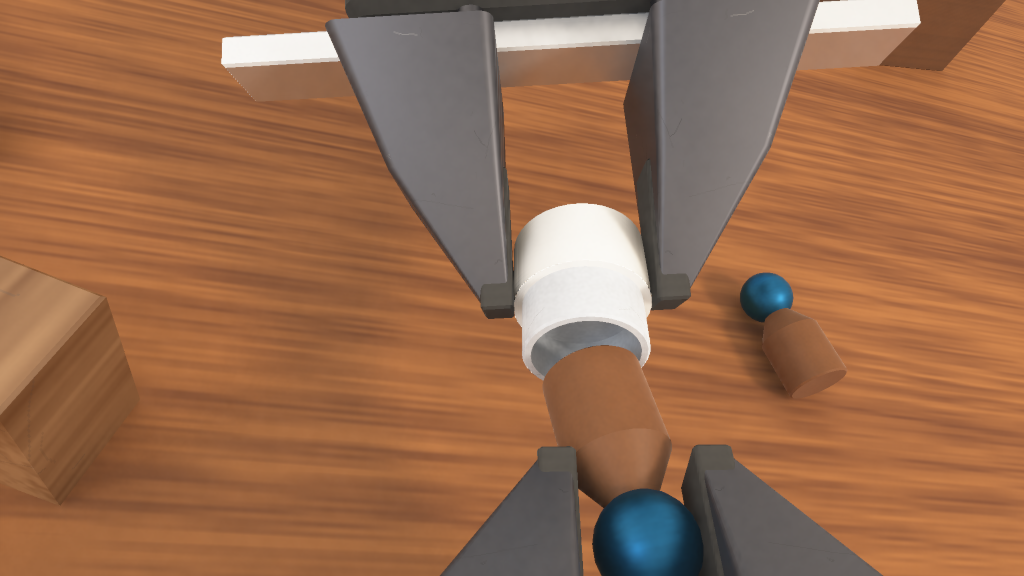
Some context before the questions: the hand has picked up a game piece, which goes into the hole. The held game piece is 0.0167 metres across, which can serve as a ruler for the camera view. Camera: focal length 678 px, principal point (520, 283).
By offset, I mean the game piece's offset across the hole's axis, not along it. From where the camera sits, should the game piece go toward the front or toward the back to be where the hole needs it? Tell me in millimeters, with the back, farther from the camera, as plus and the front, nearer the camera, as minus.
-4 mm
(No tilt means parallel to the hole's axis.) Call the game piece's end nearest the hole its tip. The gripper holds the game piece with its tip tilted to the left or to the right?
The tip is tilted to the left.
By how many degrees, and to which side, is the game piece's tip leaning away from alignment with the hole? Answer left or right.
11 degrees, left
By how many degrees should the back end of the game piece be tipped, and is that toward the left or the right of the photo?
11°, toward the left.
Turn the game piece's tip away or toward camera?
toward
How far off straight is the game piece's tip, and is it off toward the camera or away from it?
2°, away from the camera
